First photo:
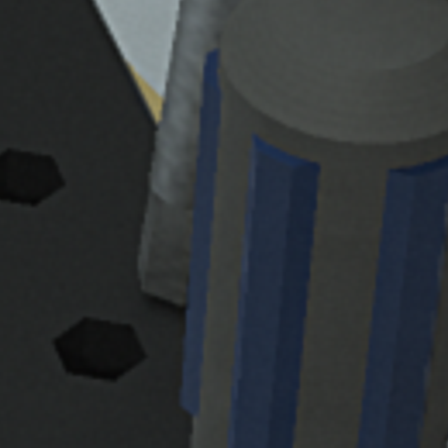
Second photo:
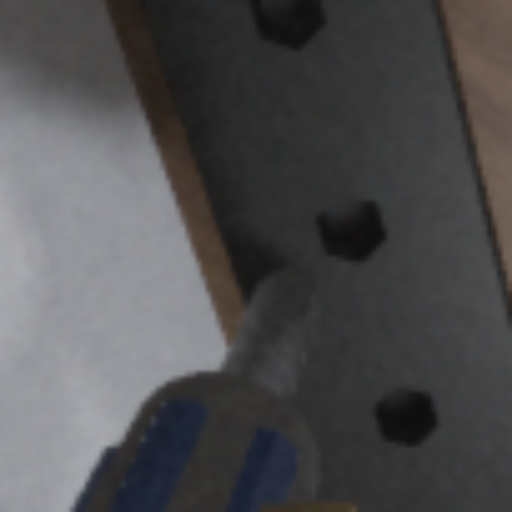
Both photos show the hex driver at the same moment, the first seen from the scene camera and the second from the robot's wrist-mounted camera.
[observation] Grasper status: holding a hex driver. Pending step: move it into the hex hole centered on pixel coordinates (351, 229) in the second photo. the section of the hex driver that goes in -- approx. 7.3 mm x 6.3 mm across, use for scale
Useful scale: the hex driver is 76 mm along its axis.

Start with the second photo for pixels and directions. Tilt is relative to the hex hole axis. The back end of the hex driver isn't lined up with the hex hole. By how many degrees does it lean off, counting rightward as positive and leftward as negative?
-4.8°

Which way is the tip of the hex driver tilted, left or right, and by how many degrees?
Right, 4.8 degrees

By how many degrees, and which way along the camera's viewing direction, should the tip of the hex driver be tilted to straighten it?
5.3° away from the camera

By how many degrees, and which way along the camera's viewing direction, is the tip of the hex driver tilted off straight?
5.3° toward the camera

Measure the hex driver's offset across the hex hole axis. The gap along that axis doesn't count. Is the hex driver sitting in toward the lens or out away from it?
out

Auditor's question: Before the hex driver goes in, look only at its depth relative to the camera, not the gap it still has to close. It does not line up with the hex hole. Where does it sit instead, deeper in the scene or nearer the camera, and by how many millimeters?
Deeper in the scene, 8.4 mm

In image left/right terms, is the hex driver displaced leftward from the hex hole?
Yes

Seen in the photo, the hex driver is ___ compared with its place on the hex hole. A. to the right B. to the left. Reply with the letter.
B

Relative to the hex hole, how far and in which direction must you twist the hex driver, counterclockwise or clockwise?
Twist it 12.1° counterclockwise.

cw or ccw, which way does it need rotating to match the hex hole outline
ccw
